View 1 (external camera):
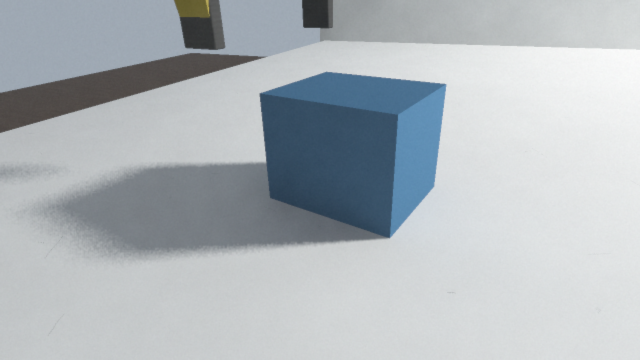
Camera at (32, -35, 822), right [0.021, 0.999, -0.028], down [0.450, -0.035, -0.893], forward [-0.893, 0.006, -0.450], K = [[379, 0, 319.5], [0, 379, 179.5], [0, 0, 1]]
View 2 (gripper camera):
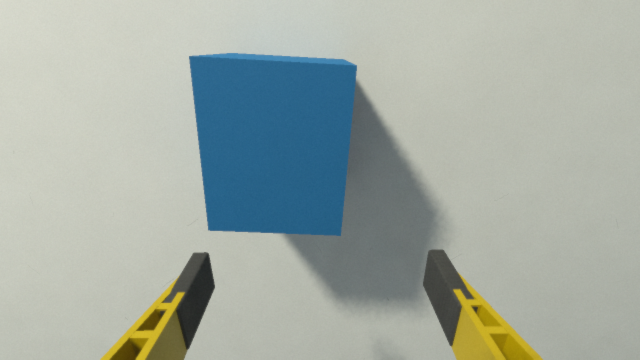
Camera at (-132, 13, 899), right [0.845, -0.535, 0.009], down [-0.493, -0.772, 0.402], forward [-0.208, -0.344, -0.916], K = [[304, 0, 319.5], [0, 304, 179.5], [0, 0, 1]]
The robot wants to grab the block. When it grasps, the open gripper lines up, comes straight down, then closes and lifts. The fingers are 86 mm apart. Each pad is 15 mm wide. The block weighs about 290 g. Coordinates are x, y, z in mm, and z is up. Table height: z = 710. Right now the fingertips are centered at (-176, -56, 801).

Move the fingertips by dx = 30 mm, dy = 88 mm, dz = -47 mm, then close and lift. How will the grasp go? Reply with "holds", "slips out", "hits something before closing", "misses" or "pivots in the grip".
misses
